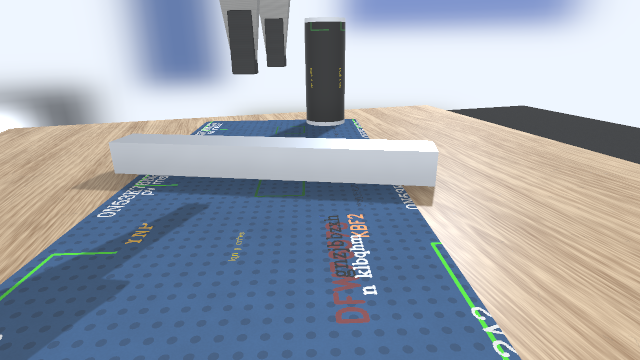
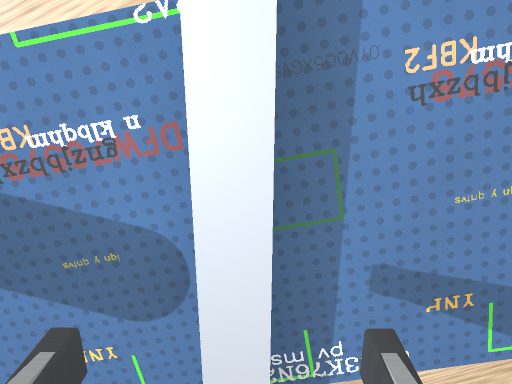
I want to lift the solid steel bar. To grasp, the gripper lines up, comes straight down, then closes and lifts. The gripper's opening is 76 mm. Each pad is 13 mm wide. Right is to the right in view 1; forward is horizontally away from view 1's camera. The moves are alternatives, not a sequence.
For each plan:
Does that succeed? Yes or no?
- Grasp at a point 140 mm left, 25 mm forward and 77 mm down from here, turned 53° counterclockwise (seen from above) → No
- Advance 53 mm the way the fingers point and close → No
